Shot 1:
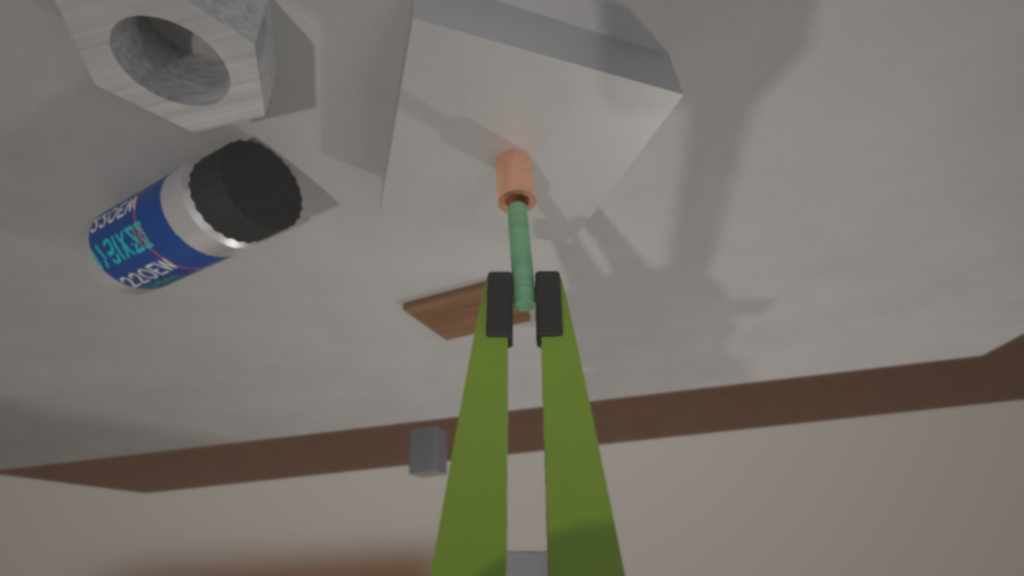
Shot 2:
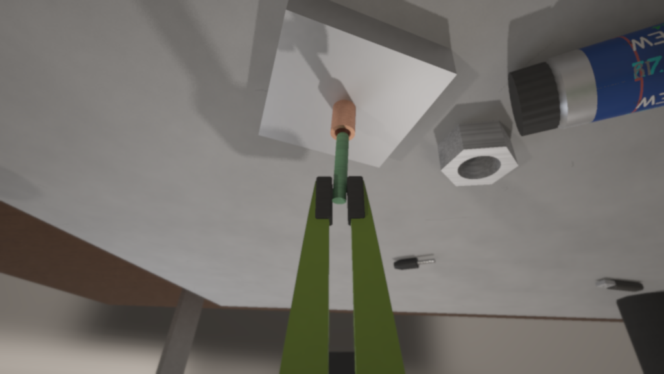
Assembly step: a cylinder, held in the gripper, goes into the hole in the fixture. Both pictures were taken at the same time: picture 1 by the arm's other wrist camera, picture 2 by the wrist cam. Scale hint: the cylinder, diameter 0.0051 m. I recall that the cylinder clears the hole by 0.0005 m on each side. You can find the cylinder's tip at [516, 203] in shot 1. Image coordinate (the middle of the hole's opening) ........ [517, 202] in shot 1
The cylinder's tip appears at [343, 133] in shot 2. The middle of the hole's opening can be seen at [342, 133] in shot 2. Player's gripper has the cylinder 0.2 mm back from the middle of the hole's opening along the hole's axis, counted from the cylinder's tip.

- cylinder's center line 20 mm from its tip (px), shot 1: [522, 267]
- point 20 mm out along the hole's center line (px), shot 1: [523, 267]
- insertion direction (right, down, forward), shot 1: [-0.07, -0.87, 0.49]
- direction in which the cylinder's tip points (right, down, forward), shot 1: [-0.06, -0.85, 0.52]
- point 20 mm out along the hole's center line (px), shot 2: [339, 174]
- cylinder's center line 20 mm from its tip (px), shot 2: [340, 175]
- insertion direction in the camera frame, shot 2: [0.06, -0.85, 0.53]
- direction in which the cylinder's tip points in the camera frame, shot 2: [0.06, -0.87, 0.50]
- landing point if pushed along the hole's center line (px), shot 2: [343, 133]
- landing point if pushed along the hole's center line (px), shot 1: [516, 202]
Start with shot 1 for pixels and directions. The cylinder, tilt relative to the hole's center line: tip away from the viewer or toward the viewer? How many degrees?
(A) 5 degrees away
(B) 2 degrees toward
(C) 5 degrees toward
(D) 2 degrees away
D
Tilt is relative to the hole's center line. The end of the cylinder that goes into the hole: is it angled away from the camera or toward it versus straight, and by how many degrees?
Away from the camera, 2°
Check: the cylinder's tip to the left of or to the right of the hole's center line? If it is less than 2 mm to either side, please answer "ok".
ok
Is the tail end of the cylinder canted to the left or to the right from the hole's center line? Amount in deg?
0 degrees
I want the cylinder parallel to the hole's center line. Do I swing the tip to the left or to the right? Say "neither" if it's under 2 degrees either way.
neither
